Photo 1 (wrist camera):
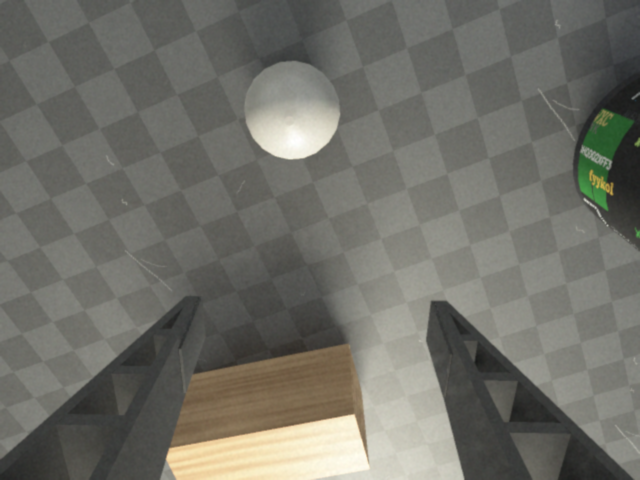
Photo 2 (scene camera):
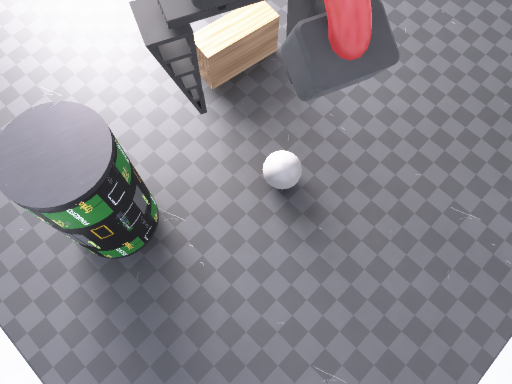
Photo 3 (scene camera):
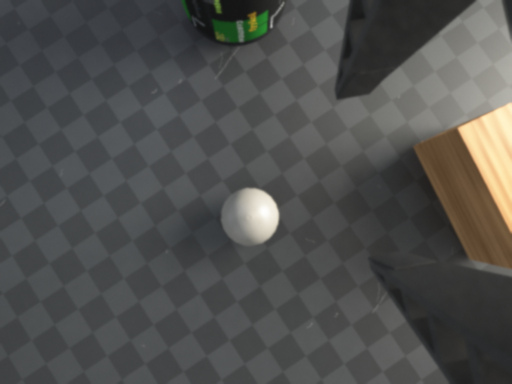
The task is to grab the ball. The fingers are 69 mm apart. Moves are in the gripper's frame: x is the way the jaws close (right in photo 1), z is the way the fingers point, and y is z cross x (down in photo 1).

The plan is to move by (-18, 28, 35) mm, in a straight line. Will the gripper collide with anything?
No.

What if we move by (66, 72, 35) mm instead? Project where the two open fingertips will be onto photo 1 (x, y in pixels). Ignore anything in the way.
(387, 417) and (549, 419)

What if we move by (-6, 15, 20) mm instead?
(202, 322) and (397, 326)

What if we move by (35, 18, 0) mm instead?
(315, 366) and (528, 370)

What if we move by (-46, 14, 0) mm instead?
(63, 350) and (280, 354)
